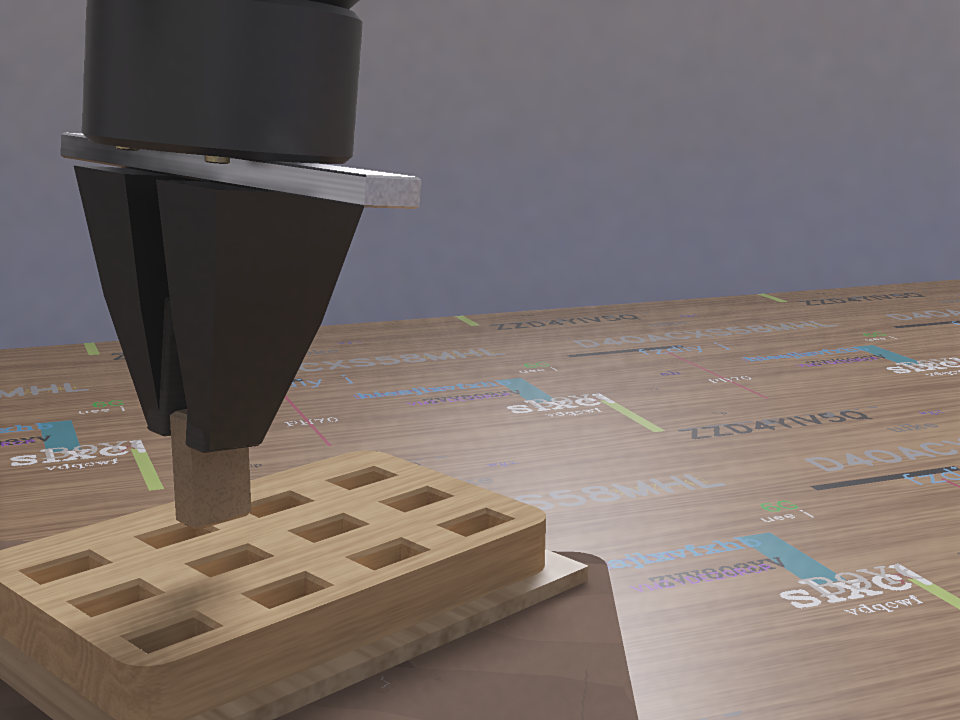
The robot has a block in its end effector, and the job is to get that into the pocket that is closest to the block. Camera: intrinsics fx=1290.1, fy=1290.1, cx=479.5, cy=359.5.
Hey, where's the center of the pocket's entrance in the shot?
[229, 559]
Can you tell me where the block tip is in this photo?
[214, 519]
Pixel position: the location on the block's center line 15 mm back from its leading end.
[211, 456]
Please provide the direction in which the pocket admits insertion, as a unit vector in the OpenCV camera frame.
[-0.02, 0.97, 0.25]
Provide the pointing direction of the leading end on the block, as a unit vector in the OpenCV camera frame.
[0.00, 0.98, 0.21]
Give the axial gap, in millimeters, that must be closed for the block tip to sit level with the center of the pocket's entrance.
11 mm
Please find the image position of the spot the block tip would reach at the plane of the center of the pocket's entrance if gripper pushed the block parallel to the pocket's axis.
[216, 564]
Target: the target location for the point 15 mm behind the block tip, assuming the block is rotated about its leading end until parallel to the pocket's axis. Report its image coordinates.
[211, 457]
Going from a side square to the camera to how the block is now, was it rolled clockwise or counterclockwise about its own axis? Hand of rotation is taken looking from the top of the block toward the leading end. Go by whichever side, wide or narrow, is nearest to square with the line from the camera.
counterclockwise
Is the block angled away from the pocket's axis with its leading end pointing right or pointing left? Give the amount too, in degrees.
right, 1°
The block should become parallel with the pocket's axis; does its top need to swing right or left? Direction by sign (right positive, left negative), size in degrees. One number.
1
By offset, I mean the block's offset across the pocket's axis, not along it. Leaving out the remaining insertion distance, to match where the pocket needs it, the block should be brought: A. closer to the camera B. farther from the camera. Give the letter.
B
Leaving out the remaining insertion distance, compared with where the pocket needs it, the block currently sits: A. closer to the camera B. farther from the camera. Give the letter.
A
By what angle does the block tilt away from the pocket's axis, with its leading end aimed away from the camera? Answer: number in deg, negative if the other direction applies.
-2
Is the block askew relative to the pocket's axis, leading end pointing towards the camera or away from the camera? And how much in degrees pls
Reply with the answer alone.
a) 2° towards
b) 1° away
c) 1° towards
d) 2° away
a
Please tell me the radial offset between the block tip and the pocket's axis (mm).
4 mm
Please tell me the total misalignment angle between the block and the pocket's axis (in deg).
3°
